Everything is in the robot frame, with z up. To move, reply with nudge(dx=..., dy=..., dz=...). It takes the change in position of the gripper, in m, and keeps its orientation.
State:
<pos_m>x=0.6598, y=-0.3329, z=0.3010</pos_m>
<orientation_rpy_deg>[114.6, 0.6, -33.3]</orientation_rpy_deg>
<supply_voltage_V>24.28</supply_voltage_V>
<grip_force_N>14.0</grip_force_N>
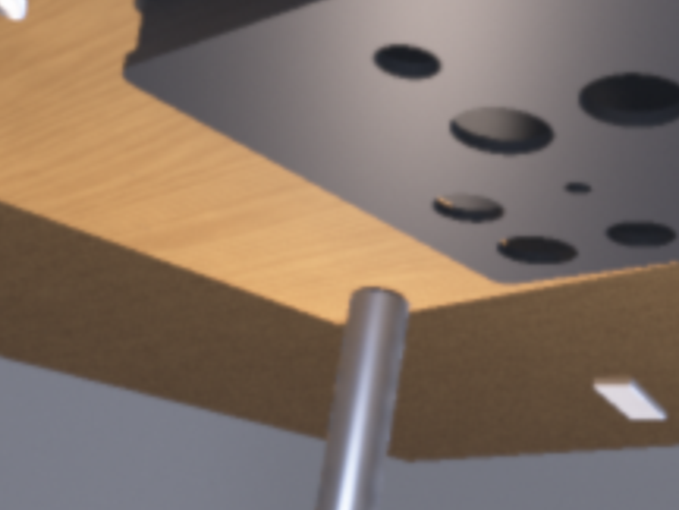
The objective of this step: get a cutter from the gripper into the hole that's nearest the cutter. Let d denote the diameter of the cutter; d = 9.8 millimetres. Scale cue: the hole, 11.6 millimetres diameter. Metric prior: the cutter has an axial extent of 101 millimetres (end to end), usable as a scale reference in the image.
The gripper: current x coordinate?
0.6598 m
